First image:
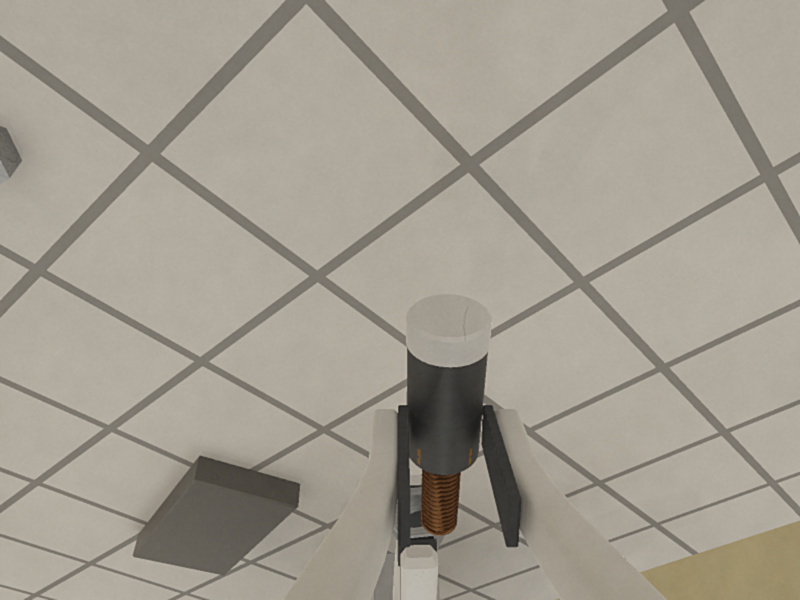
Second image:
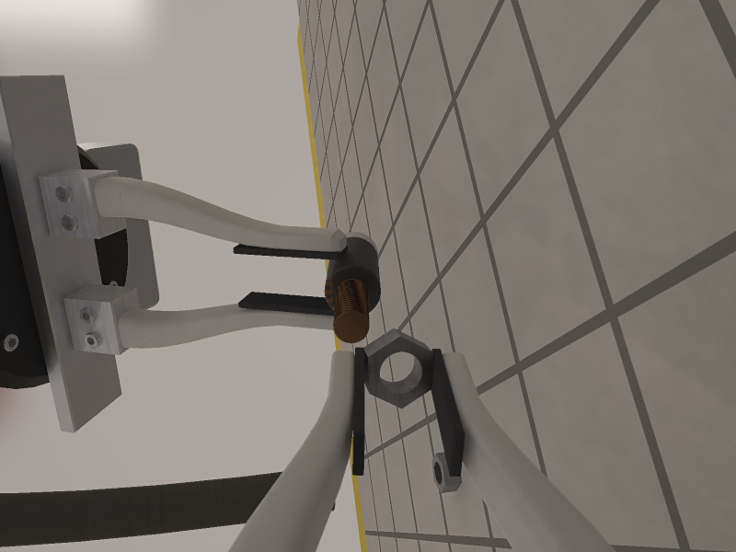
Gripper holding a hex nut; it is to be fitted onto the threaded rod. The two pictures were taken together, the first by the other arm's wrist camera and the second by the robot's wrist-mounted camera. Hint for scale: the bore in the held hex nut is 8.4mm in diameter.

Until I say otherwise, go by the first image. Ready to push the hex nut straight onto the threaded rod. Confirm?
No. Tilt the hex nut's rear end 9.7 degrees left and 9.1 degrees toward the camera, pivoting on its leading end. Shift the hex nut 0.5 cm right and 0.9 cm toward the camera. Then slide it straight on.
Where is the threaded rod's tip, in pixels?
(438, 521)
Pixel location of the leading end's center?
(416, 511)
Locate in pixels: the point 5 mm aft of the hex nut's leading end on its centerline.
(419, 522)
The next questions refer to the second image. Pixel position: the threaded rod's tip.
(351, 327)
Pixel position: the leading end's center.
(394, 362)
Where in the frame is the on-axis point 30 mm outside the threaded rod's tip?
(348, 402)
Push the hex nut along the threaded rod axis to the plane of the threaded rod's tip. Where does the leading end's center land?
(392, 346)
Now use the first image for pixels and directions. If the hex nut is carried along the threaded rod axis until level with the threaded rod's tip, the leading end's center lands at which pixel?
(416, 488)
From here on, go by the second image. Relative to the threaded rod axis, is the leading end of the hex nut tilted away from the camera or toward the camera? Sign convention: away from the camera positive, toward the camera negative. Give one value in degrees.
10.2
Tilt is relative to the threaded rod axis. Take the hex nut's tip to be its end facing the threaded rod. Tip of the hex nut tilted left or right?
Left
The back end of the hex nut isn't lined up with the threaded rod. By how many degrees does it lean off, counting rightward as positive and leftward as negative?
+8.6°
